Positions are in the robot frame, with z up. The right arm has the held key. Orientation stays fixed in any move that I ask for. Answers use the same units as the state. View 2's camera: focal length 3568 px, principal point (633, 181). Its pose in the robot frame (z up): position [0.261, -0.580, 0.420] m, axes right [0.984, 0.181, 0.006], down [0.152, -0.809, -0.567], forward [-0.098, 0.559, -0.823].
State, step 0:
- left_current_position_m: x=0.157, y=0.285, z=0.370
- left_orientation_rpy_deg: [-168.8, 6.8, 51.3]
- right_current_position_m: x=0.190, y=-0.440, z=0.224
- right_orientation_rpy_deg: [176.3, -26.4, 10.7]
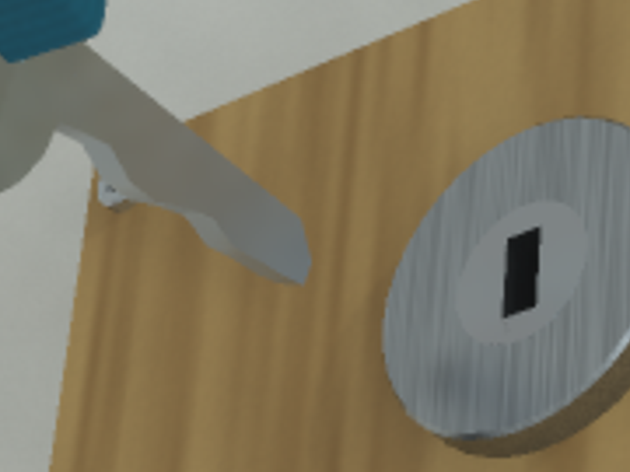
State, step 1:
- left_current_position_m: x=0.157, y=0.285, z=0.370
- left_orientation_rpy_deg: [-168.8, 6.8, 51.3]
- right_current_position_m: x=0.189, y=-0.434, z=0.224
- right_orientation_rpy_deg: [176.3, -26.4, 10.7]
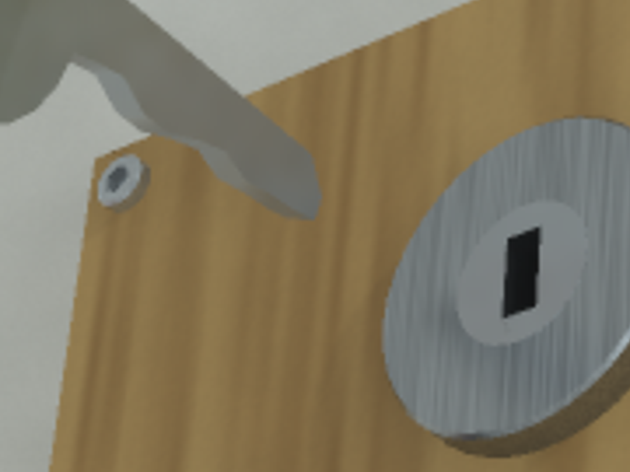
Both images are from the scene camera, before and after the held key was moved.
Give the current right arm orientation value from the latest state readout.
[176.3, -26.4, 10.7]
